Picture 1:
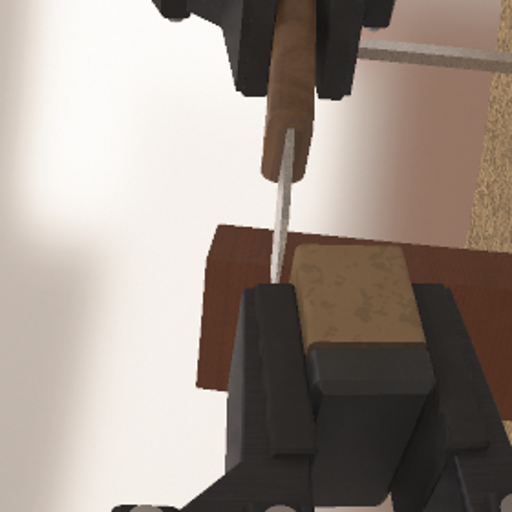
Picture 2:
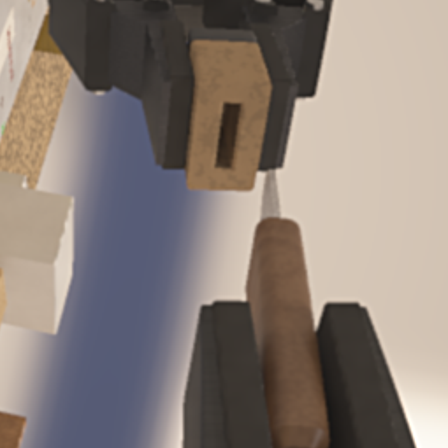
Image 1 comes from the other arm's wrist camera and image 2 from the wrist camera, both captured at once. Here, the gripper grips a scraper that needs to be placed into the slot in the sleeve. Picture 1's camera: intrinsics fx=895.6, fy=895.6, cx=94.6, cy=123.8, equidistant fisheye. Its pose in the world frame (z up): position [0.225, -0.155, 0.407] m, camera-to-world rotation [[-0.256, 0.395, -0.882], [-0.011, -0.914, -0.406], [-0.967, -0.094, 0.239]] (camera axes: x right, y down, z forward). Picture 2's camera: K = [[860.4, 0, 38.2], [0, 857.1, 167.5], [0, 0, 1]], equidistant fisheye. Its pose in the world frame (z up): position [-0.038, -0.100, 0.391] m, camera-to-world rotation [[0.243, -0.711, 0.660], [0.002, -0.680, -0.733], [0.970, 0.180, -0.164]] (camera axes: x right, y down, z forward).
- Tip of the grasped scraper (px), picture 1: (276, 283)
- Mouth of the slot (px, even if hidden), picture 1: (333, 316)
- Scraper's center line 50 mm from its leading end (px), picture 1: (290, 88)
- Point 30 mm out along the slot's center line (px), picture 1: (312, 196)
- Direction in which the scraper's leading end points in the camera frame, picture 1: [-0.20, 0.69, -0.69]
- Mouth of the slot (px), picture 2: (227, 138)
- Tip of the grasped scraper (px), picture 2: (265, 185)
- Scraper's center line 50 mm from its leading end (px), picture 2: (277, 314)
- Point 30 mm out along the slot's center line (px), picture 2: (244, 220)
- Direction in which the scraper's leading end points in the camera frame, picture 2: [0.19, -0.44, 0.88]
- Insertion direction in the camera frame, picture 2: [0.06, -0.59, 0.81]
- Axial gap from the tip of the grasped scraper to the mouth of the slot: 11.7 mm
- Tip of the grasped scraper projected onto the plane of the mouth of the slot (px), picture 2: (257, 155)
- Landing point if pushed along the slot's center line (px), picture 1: (281, 334)

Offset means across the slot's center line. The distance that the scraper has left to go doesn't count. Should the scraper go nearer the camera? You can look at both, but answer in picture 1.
Yes

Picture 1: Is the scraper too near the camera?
No

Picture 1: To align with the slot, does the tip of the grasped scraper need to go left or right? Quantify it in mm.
Right, 8.7 mm

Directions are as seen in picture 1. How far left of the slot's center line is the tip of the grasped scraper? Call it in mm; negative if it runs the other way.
8.7

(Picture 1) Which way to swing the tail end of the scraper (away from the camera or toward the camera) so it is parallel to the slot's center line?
Away

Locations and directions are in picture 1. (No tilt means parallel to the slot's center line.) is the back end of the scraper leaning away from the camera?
no

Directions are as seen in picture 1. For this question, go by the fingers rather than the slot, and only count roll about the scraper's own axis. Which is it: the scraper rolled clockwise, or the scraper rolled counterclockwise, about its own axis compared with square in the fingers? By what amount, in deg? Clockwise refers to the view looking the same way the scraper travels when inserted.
Clockwise, 1°

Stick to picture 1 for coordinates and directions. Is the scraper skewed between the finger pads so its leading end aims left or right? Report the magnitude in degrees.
Left, 7°

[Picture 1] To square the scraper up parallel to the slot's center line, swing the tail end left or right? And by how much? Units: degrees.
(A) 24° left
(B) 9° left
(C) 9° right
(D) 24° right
B

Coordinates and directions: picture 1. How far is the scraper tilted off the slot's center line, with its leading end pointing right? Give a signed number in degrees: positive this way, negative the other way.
-9

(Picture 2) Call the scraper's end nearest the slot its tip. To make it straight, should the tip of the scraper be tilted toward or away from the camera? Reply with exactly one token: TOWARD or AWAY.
TOWARD

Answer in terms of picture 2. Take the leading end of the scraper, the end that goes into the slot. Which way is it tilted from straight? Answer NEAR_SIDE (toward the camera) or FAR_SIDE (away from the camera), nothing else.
FAR_SIDE
